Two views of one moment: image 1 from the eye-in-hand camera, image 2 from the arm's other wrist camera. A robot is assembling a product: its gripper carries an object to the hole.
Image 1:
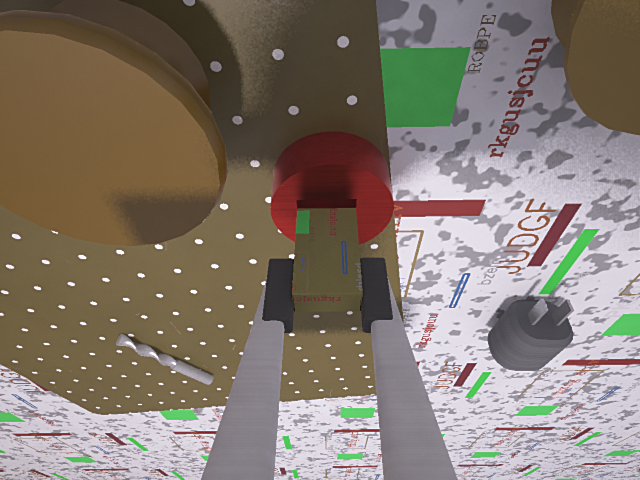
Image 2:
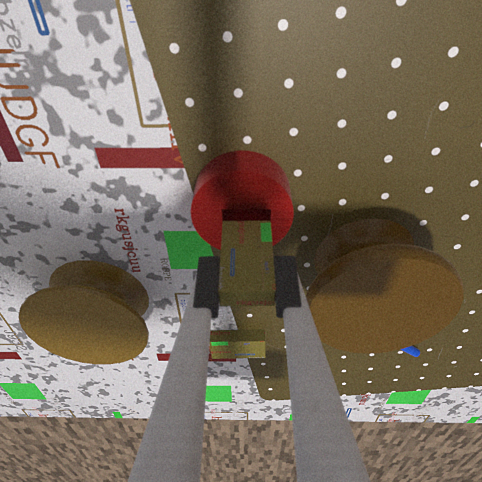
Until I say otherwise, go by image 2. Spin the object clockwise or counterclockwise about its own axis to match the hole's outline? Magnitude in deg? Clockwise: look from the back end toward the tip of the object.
0°

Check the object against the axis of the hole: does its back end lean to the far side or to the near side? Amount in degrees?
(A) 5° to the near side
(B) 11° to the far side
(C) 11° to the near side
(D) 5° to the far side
D

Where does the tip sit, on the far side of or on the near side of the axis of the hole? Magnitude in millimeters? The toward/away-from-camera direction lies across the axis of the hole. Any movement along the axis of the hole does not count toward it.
Far side, 1 mm

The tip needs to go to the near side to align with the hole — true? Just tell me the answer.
Yes

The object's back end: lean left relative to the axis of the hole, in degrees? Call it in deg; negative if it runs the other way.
-1
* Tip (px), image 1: [326, 217]
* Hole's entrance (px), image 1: [326, 209]
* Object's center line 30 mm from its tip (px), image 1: [327, 287]
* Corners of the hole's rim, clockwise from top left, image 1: [296, 200], [356, 199], [355, 218], [298, 219]
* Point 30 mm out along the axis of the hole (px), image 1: [328, 282]
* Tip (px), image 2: [246, 228]
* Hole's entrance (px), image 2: [246, 218]
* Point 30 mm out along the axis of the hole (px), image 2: [245, 269]
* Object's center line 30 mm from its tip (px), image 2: [247, 286]
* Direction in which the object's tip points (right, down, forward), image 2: [0.01, -0.72, 0.70]
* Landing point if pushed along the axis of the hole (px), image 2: [246, 221]
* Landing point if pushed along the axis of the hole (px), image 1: [326, 207]

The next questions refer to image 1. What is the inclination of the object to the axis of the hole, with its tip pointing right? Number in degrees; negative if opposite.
1
